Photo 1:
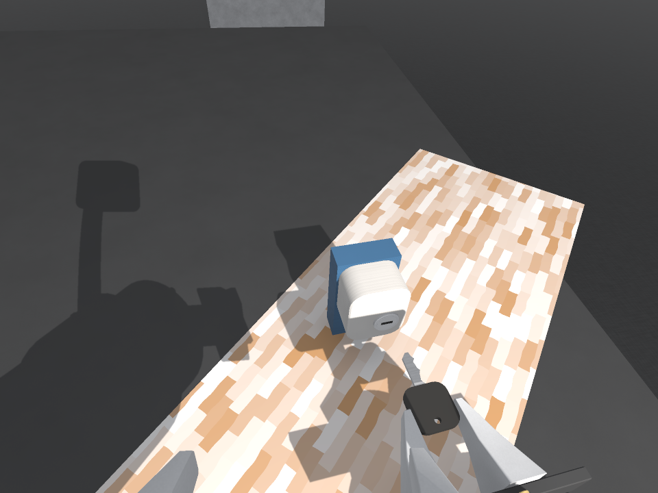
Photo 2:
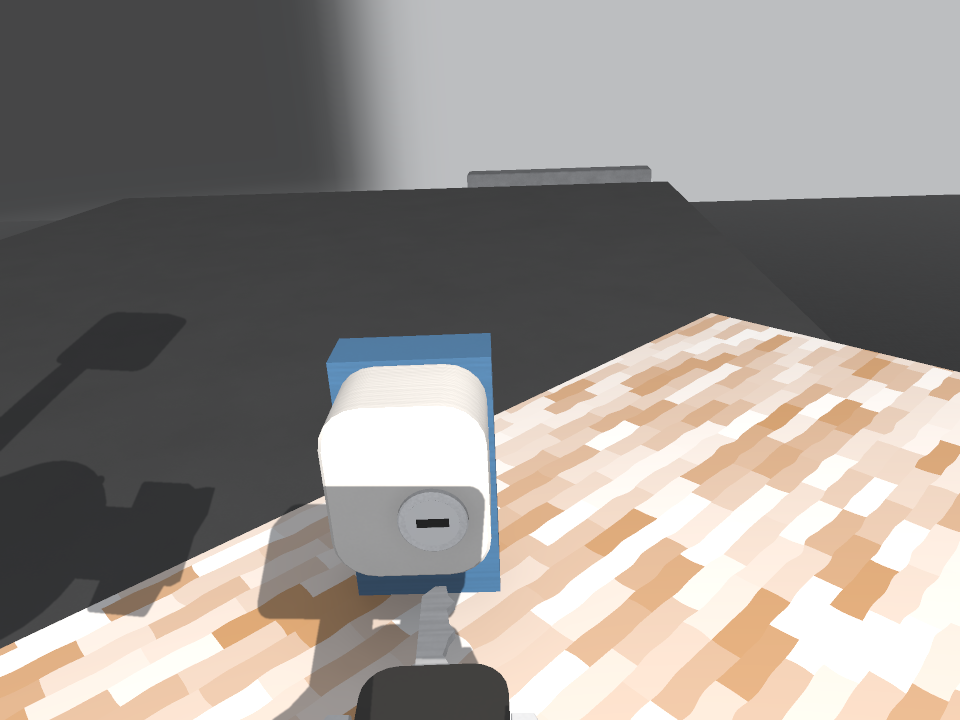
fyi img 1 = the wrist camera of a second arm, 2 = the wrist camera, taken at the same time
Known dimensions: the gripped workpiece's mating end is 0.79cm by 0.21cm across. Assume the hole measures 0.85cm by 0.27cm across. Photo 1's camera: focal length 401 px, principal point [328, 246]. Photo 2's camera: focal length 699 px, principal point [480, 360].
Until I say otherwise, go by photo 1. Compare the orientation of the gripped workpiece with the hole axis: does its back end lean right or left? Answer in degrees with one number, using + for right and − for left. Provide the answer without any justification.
1
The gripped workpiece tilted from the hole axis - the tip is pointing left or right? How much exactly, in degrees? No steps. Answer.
left, 1°
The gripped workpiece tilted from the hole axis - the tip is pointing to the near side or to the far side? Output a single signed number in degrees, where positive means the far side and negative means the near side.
0
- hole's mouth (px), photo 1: [386, 322]
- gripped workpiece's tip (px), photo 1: [406, 353]
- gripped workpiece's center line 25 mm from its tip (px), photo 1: [422, 389]
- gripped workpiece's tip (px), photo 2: [441, 589]
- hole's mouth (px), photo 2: [432, 523]
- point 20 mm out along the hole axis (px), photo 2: [426, 576]
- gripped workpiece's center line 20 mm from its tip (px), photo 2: [436, 660]
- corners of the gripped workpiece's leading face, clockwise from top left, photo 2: [435, 586], [446, 585], [446, 593], [436, 593]
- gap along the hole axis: 25.2 mm
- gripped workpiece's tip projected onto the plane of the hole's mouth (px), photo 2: [446, 521]
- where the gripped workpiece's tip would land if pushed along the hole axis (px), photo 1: [392, 321]
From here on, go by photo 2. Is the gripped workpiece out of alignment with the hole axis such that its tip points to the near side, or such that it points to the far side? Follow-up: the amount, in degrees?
far side, 1°
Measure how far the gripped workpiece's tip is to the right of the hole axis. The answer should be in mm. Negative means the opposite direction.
3.6
